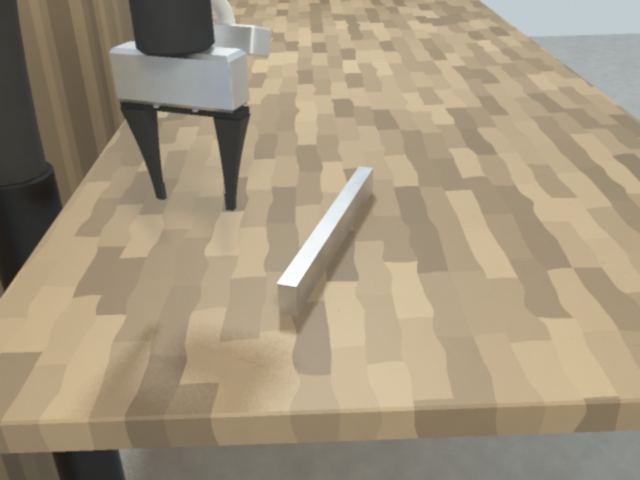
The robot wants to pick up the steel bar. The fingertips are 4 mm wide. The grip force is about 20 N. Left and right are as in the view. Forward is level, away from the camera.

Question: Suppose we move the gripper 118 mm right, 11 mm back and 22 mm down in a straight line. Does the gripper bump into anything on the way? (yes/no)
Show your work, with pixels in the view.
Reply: Path of the gripper's tip: (195, 204) to (340, 230)
Height above the table: 81 mm to 60 mm
Nothing is in the way.
Answer: no
